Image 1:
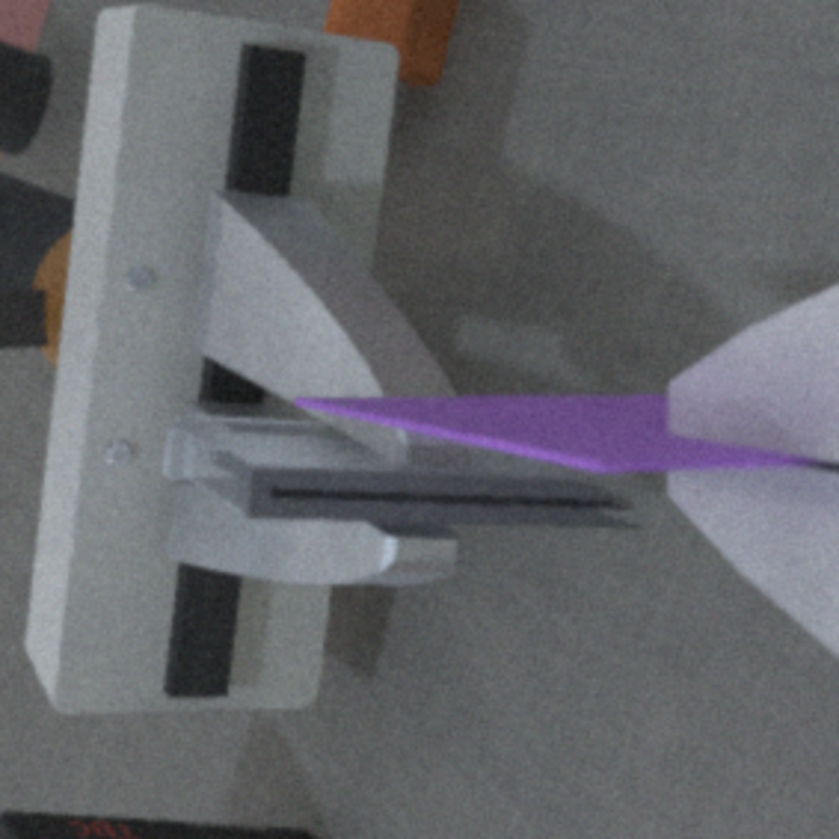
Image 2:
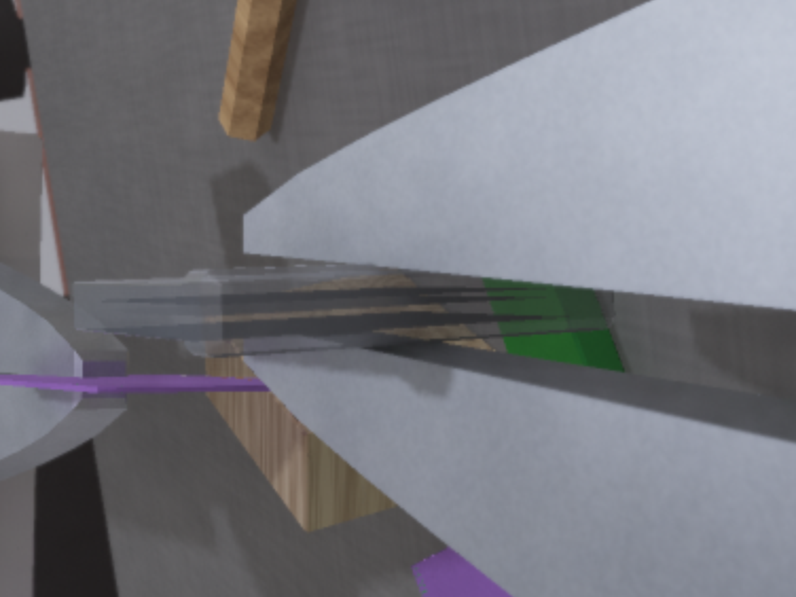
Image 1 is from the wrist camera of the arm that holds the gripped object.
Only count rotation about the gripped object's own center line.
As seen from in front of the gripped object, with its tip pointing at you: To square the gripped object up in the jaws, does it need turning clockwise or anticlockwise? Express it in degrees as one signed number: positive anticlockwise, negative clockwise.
0
